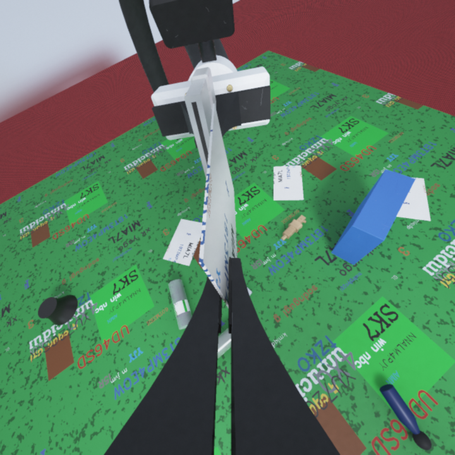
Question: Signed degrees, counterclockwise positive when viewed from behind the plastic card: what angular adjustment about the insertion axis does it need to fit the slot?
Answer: -2
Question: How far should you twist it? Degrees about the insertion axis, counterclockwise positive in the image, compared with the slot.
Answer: -2
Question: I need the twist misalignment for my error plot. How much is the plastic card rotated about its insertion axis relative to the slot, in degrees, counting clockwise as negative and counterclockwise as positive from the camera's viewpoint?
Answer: 2°
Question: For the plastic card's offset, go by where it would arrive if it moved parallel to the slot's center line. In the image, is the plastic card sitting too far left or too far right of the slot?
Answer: Right
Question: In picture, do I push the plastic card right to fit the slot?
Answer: No
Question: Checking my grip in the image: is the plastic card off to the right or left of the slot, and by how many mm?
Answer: Right, 11.1 mm
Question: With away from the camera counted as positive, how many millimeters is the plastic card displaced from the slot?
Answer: -3.3 mm
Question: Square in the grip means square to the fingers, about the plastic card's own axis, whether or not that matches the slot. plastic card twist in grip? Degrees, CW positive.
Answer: -13°
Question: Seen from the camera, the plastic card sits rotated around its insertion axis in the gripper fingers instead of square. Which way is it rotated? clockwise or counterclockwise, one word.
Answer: counterclockwise
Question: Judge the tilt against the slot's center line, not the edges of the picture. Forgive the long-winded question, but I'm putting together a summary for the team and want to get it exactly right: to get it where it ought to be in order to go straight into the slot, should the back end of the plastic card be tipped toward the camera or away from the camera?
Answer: Toward
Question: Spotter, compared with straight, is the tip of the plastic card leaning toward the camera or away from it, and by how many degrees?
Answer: Toward the camera, 3°
